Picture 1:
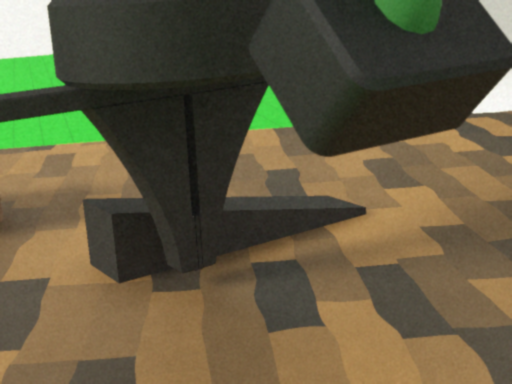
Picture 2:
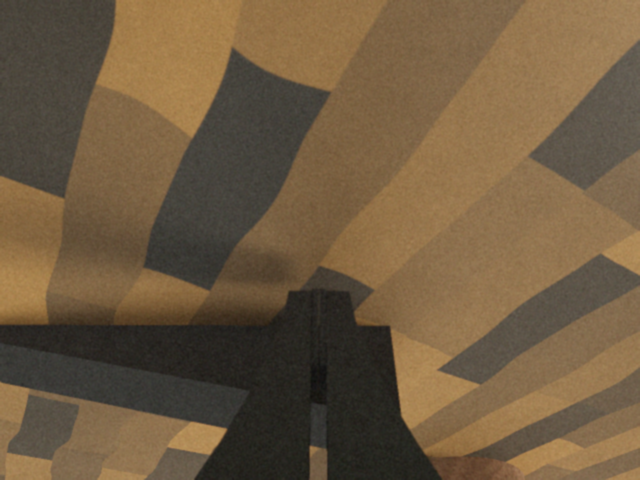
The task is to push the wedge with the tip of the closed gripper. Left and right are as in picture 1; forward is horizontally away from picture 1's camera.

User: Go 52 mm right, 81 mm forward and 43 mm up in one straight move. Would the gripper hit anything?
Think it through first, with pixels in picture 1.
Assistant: Path of the gripper's tip: [191, 266] to [326, 87]
Height above the table: 7 mm to 49 mm
Nothing is in the way.
Answer: No
